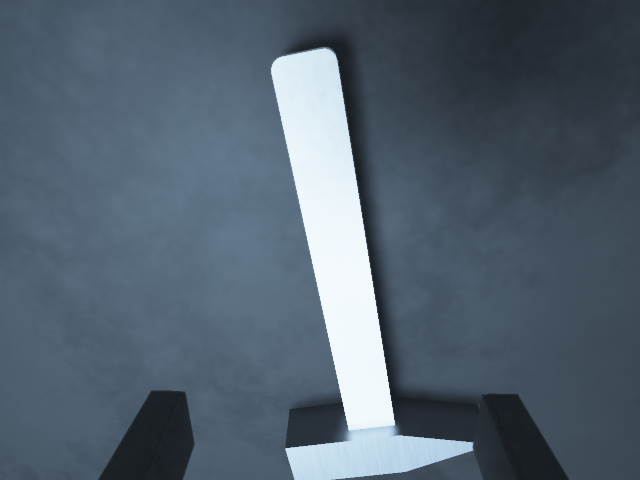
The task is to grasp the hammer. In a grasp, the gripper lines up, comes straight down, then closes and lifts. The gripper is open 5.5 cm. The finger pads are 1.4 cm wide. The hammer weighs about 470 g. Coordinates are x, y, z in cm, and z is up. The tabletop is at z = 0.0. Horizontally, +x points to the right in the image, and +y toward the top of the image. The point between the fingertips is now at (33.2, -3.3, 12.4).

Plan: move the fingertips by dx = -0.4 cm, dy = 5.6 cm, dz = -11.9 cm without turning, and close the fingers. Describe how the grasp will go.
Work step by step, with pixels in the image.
Open fingertips: (250, 65) and (395, 64)
Their height above the table: 0.5 cm
Way in: clear.
The fingers overlap it by 1.4 cm from their tips.
Width at the pads: 2.4 cm
Once gripped, the pads press on it about 5° from head-on.
Weight: about 470 g
Center of mass: (365, 421), 17.6 cm horizontally from the middle of where it's gripped
That's more twist than the pads can resist.
Answer: It swings in the fingers, since they grip too far from its center of mass.

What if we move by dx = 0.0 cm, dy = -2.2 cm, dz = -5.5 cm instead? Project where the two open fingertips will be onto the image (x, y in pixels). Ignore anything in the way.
(246, 336) and (417, 337)

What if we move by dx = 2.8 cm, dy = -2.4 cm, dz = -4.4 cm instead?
(334, 366) and (517, 368)

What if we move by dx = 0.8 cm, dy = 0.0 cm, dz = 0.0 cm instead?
(233, 418) and (520, 422)
